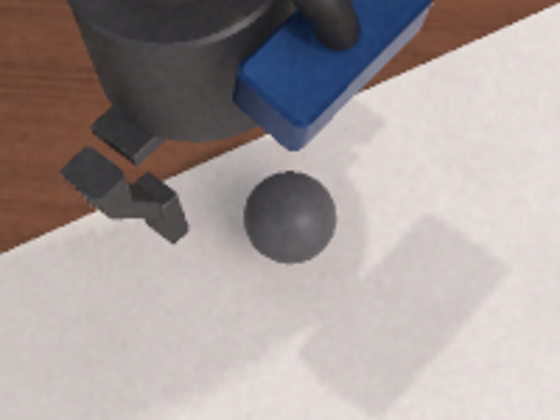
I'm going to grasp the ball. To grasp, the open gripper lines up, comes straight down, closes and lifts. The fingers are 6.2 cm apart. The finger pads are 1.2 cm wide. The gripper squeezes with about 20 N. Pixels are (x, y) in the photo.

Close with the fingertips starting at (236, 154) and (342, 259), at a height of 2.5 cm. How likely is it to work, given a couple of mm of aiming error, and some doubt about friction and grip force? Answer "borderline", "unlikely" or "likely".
borderline
